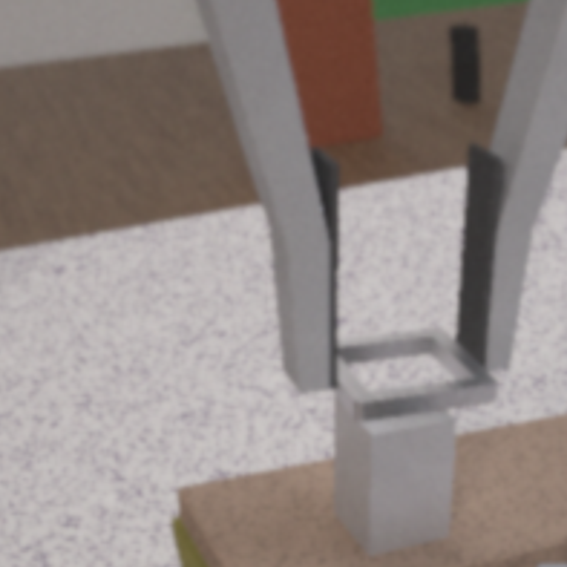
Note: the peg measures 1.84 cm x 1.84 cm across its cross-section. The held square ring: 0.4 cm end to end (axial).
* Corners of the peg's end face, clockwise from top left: (334, 395), (415, 382), (456, 419), (371, 434)
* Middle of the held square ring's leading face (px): (401, 381)
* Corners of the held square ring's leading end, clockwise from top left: (308, 361), (440, 345), (499, 403), (356, 424)
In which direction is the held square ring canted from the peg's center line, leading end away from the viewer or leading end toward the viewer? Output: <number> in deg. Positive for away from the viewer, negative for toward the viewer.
0
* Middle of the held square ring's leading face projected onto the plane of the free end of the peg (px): (399, 425)
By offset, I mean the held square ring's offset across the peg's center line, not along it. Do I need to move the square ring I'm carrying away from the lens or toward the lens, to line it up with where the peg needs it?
I need to move it away from the lens.
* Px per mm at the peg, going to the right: 5.0
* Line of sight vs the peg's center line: 64°
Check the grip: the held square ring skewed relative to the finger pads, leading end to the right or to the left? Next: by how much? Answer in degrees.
Can't tell exactly from this view: somewhere between 25° left and 9° right. I'd look again from closer, or from another side.
